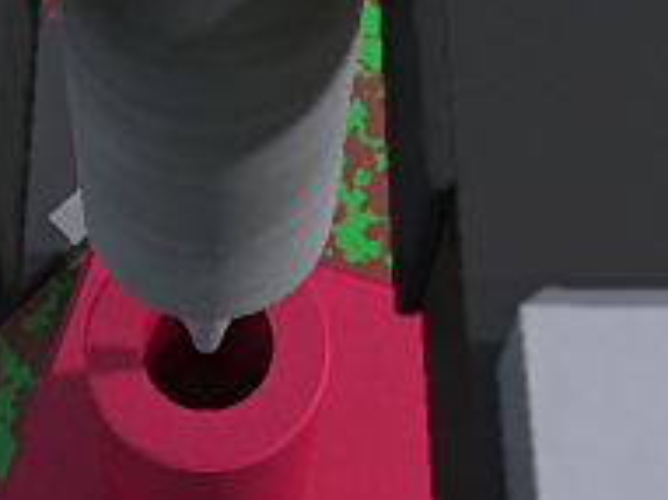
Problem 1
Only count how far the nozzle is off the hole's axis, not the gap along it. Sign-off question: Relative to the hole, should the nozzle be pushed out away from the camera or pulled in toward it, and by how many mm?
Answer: Out away from the camera, 1 mm
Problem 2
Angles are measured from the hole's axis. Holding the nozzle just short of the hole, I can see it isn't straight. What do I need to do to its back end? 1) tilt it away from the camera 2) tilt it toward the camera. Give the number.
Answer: 2
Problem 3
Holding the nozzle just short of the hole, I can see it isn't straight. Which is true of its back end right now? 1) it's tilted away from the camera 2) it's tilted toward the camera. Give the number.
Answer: 1
